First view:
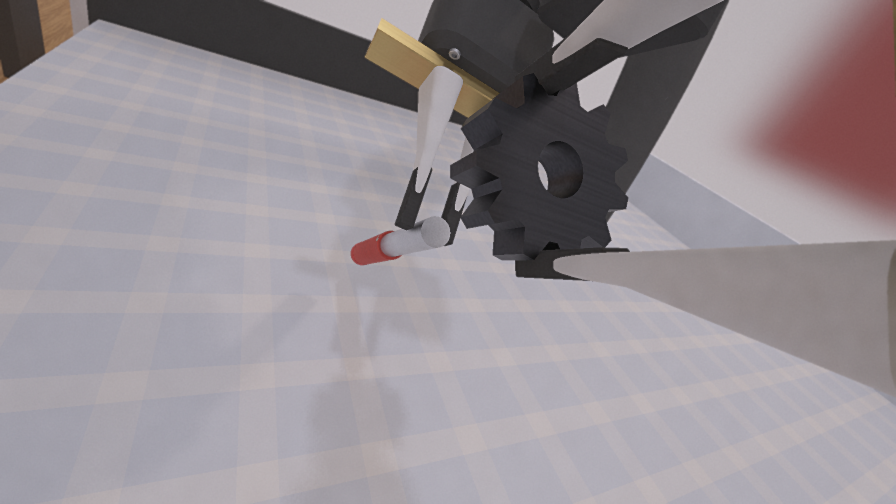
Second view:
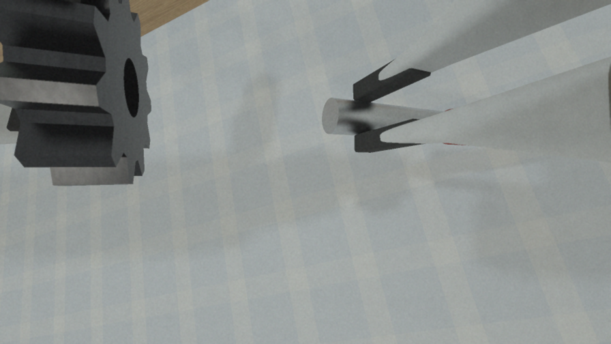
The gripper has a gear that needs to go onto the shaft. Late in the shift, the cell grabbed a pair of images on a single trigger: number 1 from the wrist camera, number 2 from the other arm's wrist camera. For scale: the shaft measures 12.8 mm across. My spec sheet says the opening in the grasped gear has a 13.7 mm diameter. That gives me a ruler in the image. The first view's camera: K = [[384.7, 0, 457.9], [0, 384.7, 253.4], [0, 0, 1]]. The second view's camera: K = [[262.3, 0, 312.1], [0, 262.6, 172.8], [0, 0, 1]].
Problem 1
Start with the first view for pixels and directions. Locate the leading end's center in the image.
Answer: (527, 180)
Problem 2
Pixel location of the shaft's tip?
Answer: (435, 231)
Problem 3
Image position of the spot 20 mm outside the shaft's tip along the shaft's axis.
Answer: (458, 225)
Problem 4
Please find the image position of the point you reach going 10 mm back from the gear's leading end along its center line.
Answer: (551, 172)
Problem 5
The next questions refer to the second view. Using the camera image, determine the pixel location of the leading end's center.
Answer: (132, 88)
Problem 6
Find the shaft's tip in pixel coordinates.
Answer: (329, 116)
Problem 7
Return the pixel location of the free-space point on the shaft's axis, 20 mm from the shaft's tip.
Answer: (275, 111)
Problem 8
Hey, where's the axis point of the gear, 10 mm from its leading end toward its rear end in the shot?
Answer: (80, 84)
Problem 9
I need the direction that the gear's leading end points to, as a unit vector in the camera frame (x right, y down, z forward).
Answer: [0.93, -0.01, 0.37]
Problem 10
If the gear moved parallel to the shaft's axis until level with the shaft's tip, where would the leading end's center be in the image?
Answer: (340, 110)
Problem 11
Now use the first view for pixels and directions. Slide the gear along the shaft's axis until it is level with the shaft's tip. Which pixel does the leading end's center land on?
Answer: (440, 214)
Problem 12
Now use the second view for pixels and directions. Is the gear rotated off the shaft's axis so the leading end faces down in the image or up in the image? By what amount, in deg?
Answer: up, 1 deg
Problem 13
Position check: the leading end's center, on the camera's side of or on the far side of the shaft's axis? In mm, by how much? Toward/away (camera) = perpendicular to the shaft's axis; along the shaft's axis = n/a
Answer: camera's side, 7.2 mm
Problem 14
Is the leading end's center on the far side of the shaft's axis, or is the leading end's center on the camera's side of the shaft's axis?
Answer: camera's side
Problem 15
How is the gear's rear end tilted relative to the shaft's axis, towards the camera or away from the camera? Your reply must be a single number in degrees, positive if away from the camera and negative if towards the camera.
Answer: +2
